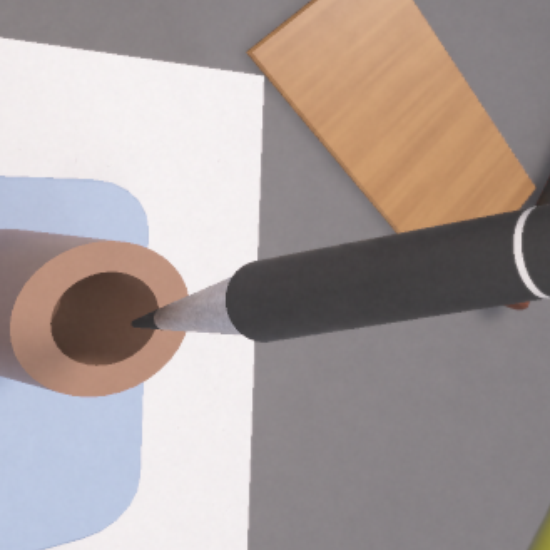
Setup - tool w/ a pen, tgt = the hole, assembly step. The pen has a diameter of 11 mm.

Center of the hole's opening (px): [107, 318]
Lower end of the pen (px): [135, 323]
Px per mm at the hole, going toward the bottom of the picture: 7.4
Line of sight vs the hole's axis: 26°
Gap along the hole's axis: 4.0 mm
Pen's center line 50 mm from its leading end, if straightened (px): [371, 369]
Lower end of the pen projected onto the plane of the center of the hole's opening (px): [120, 320]

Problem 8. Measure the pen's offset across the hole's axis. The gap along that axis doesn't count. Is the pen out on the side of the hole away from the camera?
Yes

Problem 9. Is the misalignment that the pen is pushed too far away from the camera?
Yes

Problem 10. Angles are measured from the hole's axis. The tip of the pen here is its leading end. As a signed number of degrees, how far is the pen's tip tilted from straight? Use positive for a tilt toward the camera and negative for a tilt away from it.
+5°
